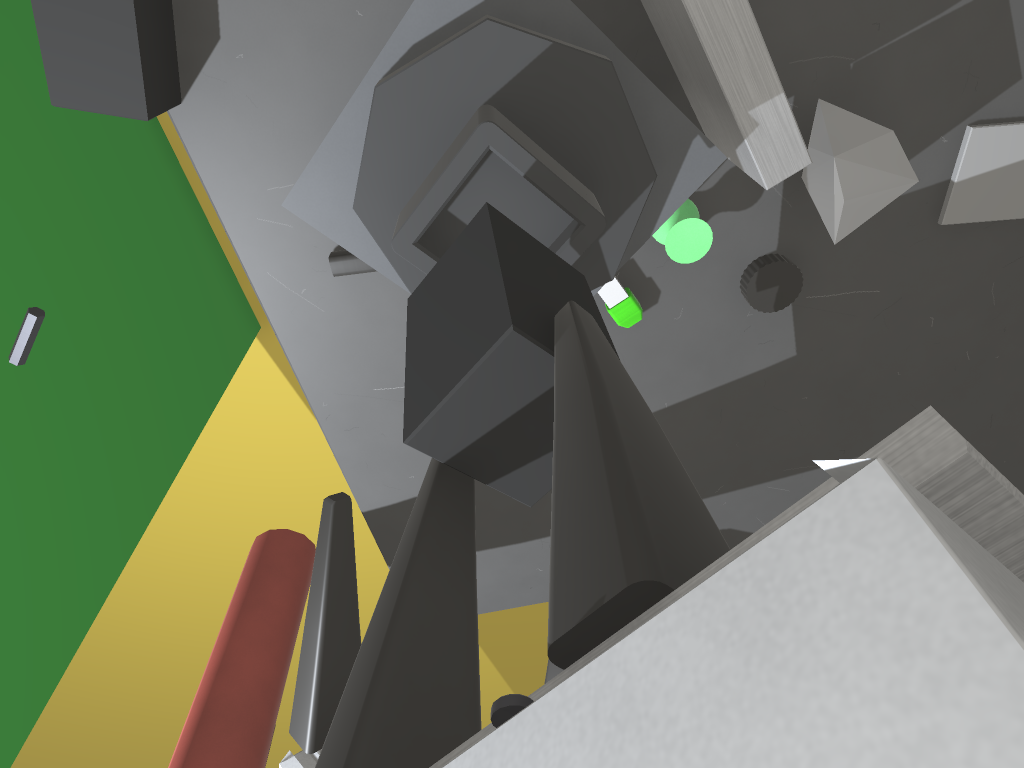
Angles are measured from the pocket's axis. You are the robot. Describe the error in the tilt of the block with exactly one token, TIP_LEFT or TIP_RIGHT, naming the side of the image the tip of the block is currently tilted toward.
TIP_LEFT

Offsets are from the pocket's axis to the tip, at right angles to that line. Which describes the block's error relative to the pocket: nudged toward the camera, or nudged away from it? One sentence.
It's nudged away from the camera.

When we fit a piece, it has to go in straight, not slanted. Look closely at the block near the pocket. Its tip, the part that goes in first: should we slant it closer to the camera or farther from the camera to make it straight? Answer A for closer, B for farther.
B

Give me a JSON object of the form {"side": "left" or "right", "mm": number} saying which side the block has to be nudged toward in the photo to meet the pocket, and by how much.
{"side": "right", "mm": 2}

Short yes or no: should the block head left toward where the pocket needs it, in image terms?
No
